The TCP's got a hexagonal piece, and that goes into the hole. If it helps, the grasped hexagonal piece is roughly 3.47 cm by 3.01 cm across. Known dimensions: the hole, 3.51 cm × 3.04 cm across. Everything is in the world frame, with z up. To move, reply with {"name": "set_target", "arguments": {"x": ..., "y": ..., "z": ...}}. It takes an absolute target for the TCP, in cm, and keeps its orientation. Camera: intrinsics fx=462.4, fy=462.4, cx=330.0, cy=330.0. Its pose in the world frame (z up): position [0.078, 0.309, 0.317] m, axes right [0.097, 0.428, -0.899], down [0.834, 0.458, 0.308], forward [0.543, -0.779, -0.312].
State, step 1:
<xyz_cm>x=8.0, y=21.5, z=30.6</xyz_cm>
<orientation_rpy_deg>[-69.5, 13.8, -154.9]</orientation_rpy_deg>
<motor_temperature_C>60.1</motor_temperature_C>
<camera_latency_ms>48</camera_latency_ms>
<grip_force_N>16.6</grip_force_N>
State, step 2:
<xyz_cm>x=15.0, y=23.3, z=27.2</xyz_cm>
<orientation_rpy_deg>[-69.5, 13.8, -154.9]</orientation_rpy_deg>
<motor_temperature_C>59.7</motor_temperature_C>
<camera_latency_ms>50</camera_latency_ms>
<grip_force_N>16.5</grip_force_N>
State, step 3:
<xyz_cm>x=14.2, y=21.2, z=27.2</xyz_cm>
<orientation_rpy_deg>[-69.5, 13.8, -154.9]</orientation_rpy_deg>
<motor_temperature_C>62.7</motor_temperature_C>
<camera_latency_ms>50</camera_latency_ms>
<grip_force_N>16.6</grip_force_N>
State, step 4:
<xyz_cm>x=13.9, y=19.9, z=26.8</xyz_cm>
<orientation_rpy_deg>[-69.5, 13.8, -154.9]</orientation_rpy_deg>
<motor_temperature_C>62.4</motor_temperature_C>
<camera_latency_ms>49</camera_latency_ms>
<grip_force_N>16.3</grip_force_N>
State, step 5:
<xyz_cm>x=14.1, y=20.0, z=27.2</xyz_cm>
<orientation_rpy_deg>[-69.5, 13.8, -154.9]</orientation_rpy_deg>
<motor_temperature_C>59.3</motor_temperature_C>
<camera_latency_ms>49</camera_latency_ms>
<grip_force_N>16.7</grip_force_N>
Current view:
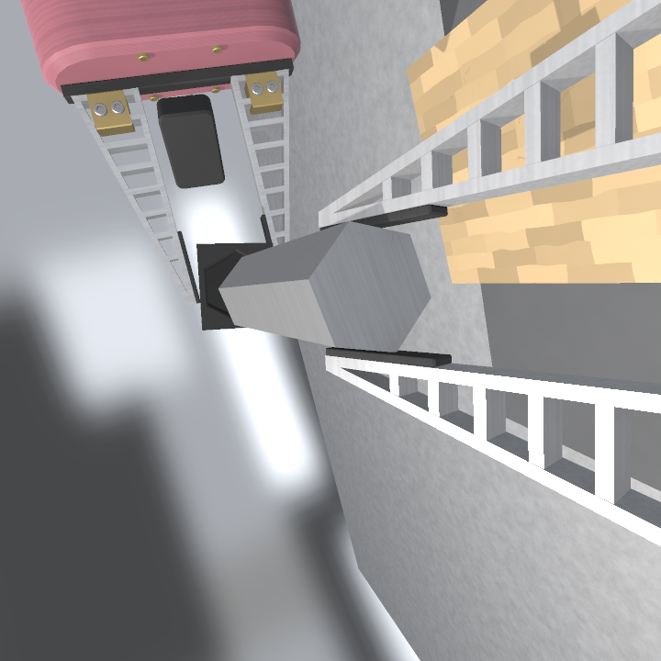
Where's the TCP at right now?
x=14.1, y=20.0, z=27.2

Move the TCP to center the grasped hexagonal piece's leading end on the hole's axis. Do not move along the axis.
{"name": "set_target", "arguments": {"x": 13.7, "y": 19.7, "z": 27.7}}
